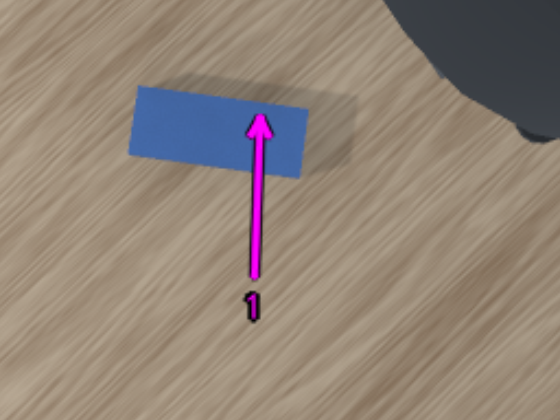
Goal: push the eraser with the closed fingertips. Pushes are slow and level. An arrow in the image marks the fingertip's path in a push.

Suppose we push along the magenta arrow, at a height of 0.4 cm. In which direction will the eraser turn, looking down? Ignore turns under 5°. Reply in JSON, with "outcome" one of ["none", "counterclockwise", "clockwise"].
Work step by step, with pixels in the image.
The push goes from [254, 276] to [260, 118].
In the image, it goes mostly up.
The center of mass is at [218, 132].
The push's line passes right of the center of mass.
Pushing up, right of the center of mass, turns it counterclockwise.
Answer: {"outcome": "counterclockwise"}
